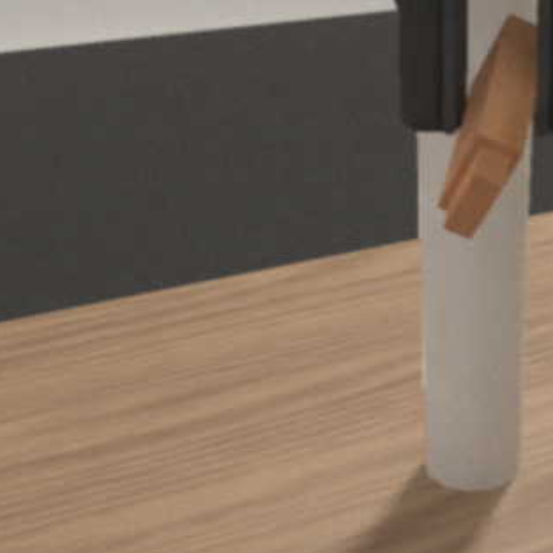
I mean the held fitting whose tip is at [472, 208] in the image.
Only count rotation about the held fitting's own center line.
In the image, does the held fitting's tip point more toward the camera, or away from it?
toward
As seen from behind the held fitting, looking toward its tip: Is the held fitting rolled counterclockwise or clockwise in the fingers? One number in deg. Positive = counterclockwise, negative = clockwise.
+26
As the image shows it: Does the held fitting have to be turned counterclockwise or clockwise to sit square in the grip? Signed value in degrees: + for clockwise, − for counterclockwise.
-26
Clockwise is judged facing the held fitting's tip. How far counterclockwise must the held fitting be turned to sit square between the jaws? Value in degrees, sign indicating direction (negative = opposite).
+26
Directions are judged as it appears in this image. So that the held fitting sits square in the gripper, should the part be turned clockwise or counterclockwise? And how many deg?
26 deg counterclockwise
